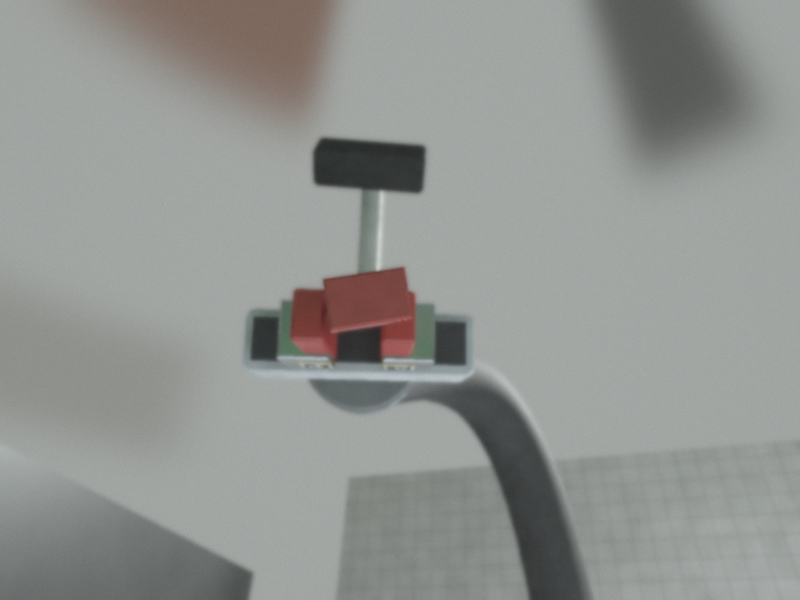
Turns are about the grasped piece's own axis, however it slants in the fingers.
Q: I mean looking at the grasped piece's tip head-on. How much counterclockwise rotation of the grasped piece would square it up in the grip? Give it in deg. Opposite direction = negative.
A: -10.7
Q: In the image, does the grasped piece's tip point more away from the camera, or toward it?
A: toward
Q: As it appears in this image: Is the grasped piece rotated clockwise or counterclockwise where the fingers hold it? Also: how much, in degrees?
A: counterclockwise, 10.7 degrees
